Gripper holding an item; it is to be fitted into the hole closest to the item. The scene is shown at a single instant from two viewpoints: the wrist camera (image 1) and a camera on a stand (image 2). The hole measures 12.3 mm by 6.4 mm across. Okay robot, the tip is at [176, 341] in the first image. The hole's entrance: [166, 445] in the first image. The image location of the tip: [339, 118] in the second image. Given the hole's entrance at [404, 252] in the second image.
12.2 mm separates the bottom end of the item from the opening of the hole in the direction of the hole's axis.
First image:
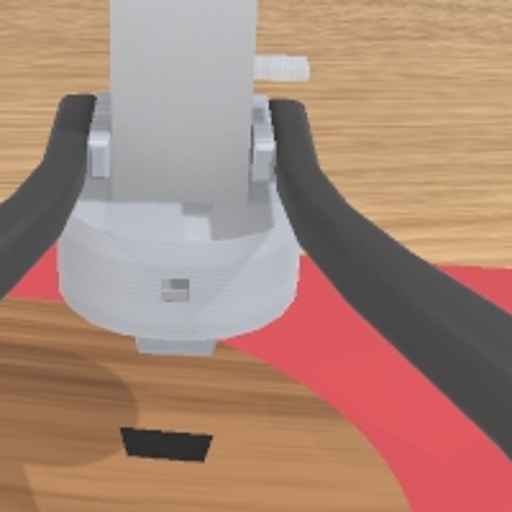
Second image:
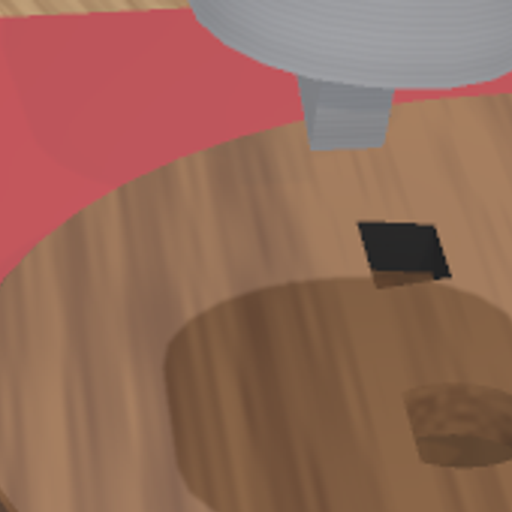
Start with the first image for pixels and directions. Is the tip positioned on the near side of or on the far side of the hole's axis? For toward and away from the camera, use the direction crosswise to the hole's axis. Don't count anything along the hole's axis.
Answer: Far side

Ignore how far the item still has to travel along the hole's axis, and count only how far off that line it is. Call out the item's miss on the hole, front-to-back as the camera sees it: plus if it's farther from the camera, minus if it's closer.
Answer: +5.8 mm

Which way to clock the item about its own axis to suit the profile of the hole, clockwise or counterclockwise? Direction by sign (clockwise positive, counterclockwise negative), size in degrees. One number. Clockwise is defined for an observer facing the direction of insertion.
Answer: -1.0

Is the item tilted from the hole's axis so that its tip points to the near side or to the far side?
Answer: Far side

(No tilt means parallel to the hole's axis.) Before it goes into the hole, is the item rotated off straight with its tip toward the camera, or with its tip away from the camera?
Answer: It's rotated with its tip away from the camera.

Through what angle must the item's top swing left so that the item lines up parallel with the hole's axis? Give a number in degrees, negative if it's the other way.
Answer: -4.0

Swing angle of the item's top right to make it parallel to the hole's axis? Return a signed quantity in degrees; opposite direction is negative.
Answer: 4.0
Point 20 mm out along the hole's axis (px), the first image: [182, 309]
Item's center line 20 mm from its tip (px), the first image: [179, 204]
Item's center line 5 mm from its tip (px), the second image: [349, 61]
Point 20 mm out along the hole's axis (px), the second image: [417, 21]
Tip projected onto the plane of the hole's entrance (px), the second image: [334, 255]
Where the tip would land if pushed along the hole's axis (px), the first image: [166, 420]
